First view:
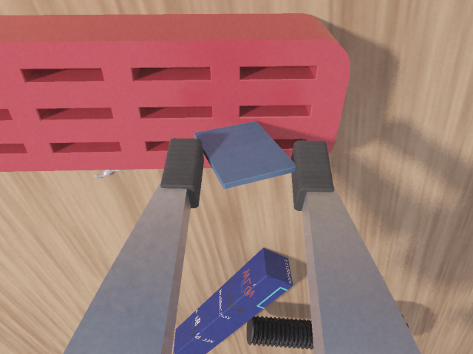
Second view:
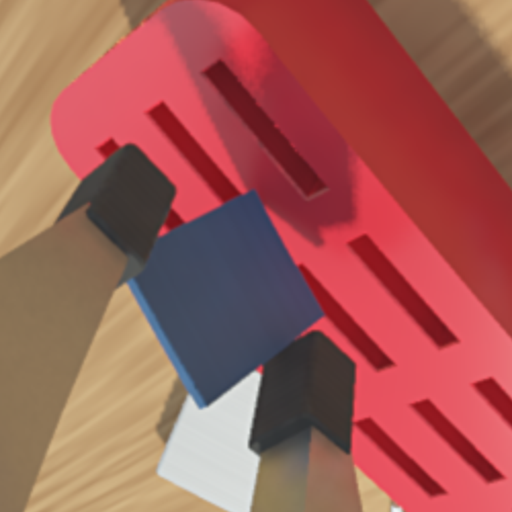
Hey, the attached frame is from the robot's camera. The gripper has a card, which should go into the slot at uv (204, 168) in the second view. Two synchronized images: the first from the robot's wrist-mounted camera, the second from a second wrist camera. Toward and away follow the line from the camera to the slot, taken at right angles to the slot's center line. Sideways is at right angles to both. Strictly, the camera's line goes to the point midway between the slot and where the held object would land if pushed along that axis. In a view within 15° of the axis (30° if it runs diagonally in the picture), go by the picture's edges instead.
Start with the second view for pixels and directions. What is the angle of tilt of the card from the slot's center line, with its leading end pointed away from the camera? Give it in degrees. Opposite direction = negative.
6
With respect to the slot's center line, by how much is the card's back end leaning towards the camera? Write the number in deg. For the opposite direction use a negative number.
6
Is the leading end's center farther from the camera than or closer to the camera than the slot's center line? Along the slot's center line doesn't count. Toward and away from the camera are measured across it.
Farther
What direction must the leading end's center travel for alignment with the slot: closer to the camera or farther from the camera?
Closer
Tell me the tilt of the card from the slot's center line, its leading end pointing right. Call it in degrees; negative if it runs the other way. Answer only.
18
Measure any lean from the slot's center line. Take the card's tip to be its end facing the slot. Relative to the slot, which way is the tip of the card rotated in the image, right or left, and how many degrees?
Right, 18 degrees
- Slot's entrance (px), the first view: (275, 111)
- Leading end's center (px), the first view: (225, 128)
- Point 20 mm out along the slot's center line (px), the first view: (282, 140)
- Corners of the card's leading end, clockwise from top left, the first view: (193, 132), (255, 120), (255, 125), (194, 137)
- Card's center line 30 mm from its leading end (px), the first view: (259, 174)
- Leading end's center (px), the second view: (285, 254)
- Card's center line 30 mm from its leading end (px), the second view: (168, 328)
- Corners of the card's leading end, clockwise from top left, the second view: (246, 192), (255, 187), (325, 315), (317, 318)
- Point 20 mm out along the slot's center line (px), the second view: (149, 240)
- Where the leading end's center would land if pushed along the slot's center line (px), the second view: (294, 239)
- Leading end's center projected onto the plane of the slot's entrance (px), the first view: (225, 123)
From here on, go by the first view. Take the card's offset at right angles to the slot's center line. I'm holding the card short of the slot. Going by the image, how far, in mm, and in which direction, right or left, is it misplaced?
19 mm, left
